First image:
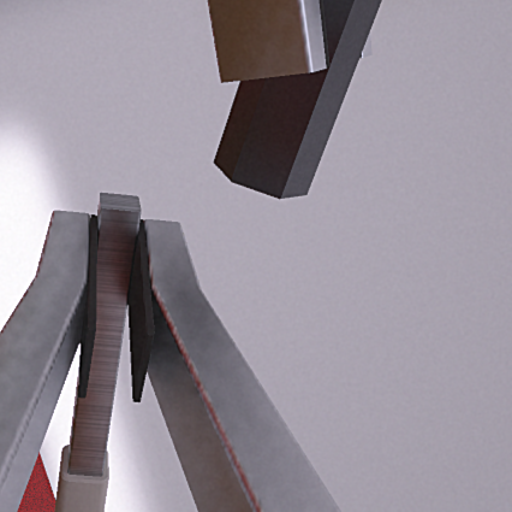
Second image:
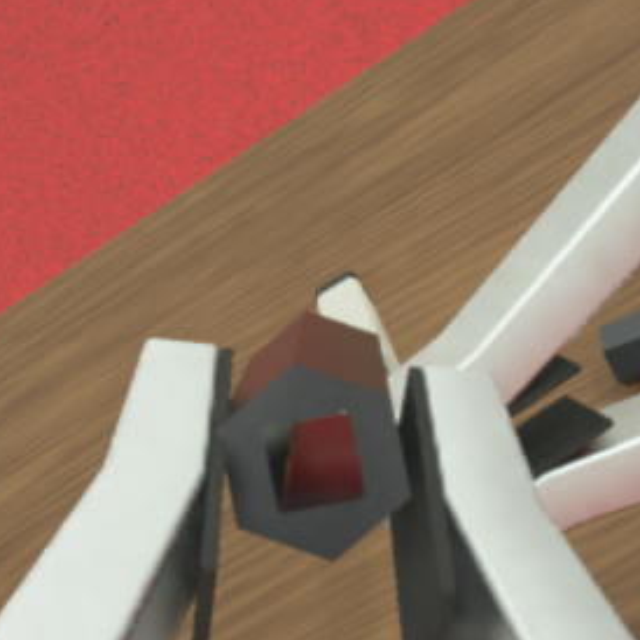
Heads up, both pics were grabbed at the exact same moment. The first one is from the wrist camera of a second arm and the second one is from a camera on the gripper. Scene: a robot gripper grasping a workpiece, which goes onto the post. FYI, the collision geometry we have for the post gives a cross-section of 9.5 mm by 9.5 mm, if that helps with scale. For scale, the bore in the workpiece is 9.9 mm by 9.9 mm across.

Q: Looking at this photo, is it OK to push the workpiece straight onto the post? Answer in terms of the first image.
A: Not yet. Swing the workpiece's tail end 8° left and 2° toward the camera, pivoting on its leading end. Turn it 20° counterclockwise, as seen from its tail end. Move the workpiece 31 mm left and 7 mm toward the camera. Then push it straight on.
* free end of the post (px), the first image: (120, 201)
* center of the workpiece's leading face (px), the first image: (258, 179)
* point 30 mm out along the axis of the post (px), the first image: (136, 76)
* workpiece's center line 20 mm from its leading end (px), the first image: (287, 98)
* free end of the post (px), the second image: (422, 528)
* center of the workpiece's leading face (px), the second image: (321, 383)
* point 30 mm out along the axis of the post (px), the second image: (453, 618)
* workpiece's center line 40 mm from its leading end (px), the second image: (315, 445)
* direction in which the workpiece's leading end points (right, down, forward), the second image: [0.06, -0.05, 1.00]
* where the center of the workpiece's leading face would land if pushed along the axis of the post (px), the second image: (317, 366)
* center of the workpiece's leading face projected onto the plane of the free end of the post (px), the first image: (251, 214)
